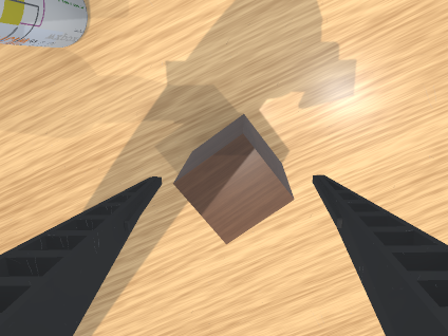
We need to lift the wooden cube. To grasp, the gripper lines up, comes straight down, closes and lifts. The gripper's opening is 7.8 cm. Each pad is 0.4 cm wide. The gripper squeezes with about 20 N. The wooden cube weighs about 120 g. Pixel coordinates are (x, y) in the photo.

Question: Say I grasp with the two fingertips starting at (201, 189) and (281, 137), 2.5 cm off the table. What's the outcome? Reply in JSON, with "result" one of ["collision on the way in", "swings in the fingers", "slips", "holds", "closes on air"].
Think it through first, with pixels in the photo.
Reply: Way in: clear.
The fingers overlap it by 3.3 cm from their tips.
Width at the pads: 5.8 cm
Once gripped, the pads press on it head-on.
Weight: about 120 g
Center of mass: (236, 172), 0.3 cm horizontally from the middle of where it's gripped
The pads can hold that.
Answer: {"result": "holds"}
